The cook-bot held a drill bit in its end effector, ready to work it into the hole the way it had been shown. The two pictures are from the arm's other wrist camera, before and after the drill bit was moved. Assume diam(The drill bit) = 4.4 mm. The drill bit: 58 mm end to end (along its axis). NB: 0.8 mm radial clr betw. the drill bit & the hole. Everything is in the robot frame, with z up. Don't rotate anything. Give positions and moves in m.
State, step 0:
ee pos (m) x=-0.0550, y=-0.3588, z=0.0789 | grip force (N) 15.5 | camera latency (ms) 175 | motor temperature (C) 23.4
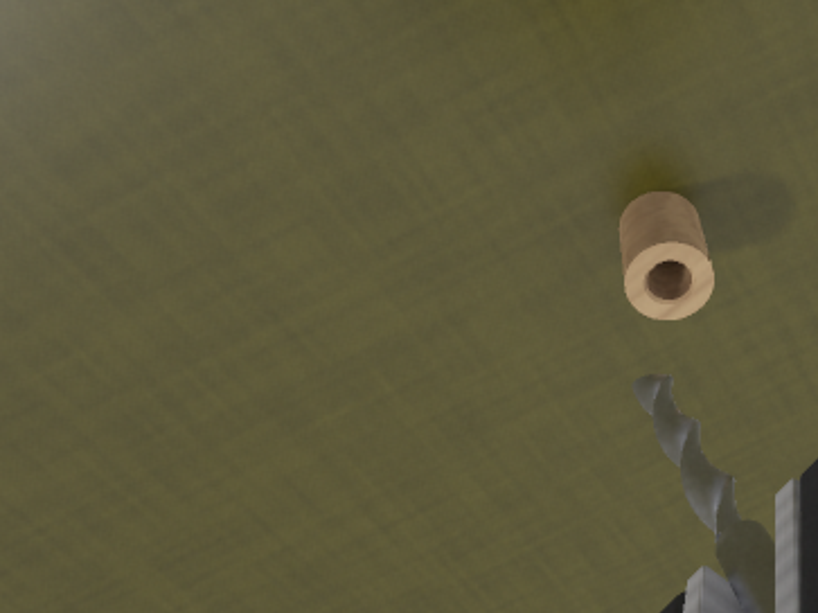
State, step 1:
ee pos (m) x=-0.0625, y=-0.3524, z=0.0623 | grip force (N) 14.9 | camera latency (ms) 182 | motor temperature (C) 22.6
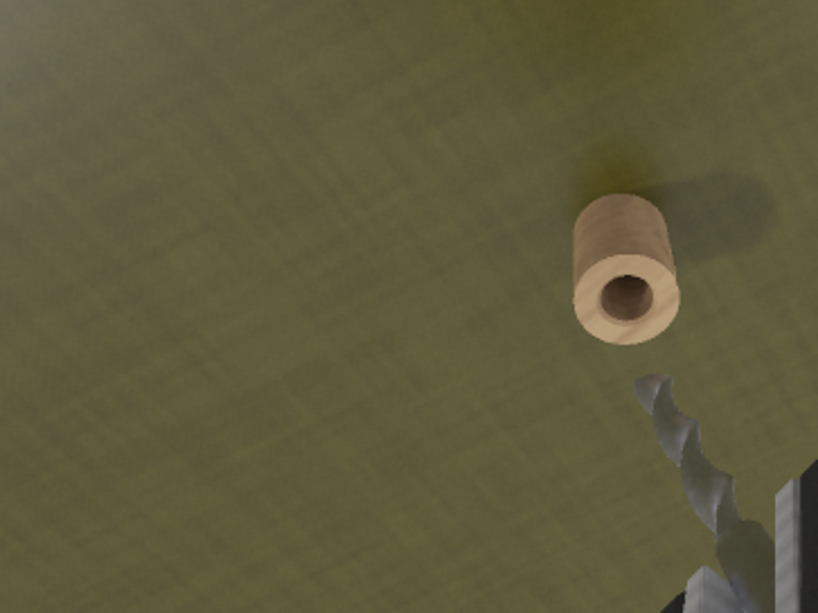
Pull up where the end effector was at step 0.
x=-0.0550, y=-0.3588, z=0.0789

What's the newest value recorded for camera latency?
182 ms
